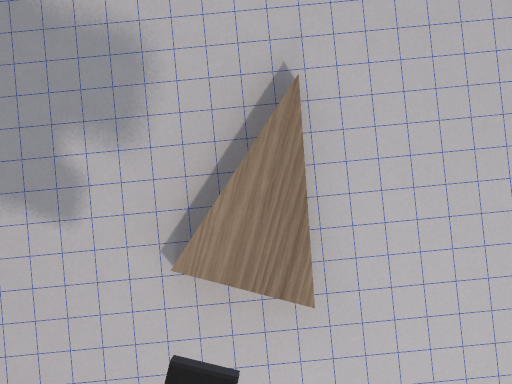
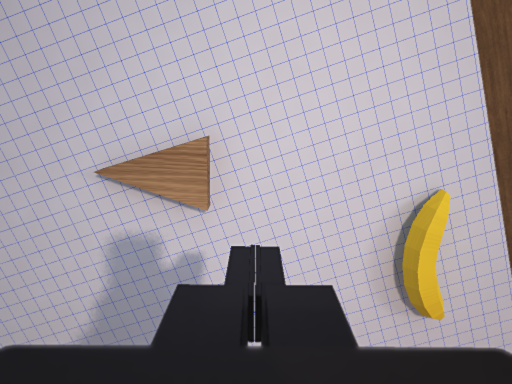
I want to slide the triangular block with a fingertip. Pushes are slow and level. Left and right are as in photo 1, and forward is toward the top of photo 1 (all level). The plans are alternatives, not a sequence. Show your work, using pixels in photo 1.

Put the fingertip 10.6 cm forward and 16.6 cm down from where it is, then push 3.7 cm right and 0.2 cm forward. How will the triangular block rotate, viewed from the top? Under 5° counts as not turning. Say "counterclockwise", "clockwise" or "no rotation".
Center of mass: (261, 217)
Path: (214, 139) to (296, 133)
Looking along the push, its line passes 3.6 cm left of the center of mass.
Pushing on the left turns it clockwise.
Answer: clockwise

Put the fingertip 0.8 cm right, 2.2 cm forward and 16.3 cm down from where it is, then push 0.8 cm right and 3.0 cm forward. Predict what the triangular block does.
Center of mass: (261, 217)
Path: (232, 328) to (250, 259)
The line of the push goes through the center of mass.
That leaves almost no lever to turn it.
Answer: It slides along with almost no turn.

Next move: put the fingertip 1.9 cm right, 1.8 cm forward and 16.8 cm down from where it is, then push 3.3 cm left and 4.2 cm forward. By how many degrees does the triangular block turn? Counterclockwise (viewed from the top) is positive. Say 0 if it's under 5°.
Center of mass: (261, 217)
Path: (256, 336) to (182, 243)
Looking along the push, its line passes 3.5 cm left of the center of mass.
Pushing on the left turns it clockwise.
Answer: -25

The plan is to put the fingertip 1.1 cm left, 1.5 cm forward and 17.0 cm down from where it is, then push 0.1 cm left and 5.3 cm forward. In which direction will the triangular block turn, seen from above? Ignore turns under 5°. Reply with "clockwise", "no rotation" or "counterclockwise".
Center of mass: (261, 217)
Path: (191, 343) to (188, 225)
Looking along the push, its line passes 3.3 cm left of the center of mass.
Pushing on the left turns it clockwise.
Answer: clockwise

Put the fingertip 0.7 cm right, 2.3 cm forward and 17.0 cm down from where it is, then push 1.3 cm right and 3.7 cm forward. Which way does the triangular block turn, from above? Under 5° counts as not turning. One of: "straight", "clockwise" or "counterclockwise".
Center of mass: (261, 217)
Path: (230, 324) to (258, 242)
Looking along the push, its line passes 0.2 cm right of the center of mass.
That leaves almost no lever to turn it.
Answer: straight
